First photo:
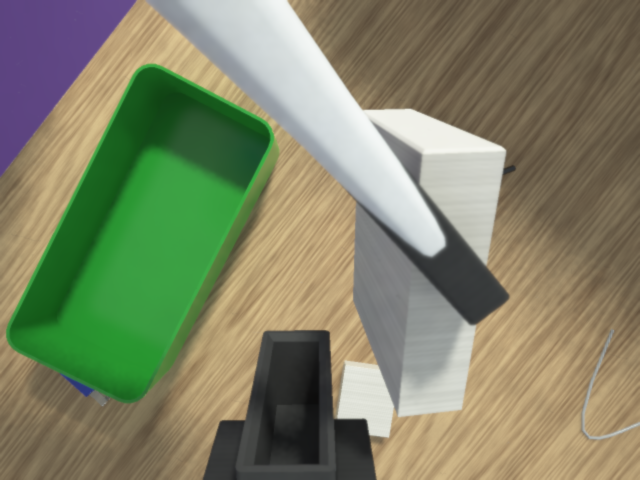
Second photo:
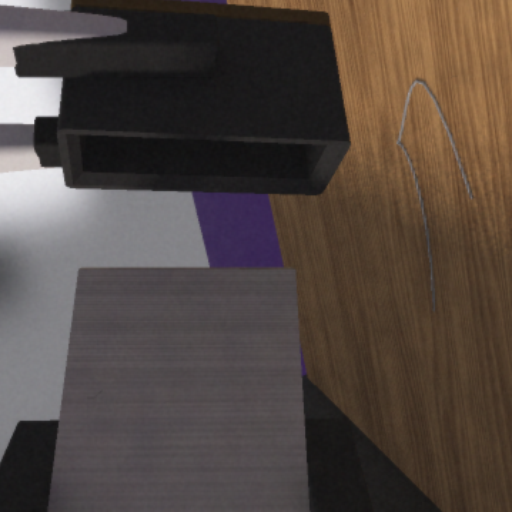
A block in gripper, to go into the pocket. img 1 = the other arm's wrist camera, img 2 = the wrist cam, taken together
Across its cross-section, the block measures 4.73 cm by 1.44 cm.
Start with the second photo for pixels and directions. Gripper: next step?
Swing the block's back end 3° right, pivoting on its leading end. Twist it 8° clockwise, as seen from its back end. Move the block 4 mm right and 28 mm toward the camera. Then guide it straight in.
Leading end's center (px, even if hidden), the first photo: (397,347)
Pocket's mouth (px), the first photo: (292,386)
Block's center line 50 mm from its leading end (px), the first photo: (413,162)
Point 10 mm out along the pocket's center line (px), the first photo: (291,356)
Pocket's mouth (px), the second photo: (203,165)
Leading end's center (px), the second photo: (188,278)
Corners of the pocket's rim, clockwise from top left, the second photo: (77,140), (329,150), (310,187), (82,180)
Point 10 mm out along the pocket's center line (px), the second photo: (205,210)
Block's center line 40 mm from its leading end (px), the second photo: (182,472)
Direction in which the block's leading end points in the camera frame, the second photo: [-0.01, -0.86, 0.50]
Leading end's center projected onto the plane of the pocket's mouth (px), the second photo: (188,225)
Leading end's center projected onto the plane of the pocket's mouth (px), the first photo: (394,386)
